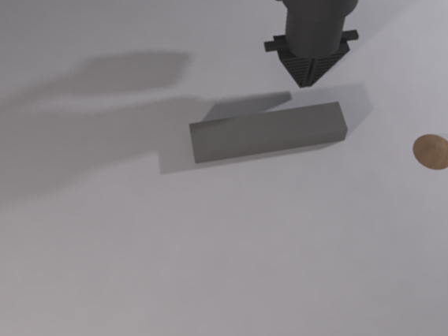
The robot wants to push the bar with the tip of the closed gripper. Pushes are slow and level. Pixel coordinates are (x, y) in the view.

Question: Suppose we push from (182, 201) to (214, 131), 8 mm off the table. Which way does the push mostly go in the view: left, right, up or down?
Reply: up

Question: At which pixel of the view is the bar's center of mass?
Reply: (267, 132)

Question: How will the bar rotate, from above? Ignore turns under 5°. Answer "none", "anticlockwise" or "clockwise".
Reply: clockwise
